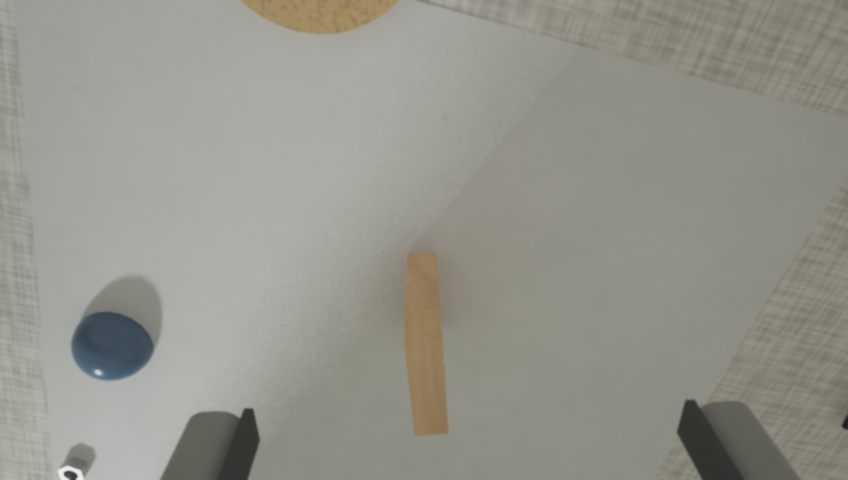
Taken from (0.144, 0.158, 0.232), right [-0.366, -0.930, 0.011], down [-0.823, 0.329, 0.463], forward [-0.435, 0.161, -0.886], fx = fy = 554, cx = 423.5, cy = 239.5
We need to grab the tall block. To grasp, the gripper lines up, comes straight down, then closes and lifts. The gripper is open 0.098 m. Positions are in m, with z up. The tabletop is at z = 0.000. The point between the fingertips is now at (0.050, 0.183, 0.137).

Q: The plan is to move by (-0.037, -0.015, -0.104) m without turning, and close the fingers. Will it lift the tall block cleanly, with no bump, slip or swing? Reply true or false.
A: false

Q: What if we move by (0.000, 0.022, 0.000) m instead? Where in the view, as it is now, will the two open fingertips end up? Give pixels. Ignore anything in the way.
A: (177, 448) and (588, 440)

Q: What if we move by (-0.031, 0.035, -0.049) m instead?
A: (249, 405) and (534, 399)

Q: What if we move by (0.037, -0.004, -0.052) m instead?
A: (251, 193) and (595, 186)

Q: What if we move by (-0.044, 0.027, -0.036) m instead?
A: (280, 452) and (575, 447)

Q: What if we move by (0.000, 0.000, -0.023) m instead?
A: (279, 357) and (643, 350)
